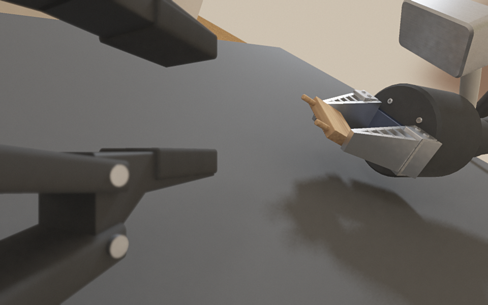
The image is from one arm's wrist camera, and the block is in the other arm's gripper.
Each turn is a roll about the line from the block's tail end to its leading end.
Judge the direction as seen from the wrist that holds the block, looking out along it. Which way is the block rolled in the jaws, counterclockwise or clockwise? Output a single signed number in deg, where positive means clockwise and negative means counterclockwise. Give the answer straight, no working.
-13
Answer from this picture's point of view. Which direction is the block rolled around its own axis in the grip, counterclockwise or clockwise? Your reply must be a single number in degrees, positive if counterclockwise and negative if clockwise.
-13
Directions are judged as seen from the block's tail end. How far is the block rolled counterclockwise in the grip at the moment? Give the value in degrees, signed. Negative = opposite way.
13
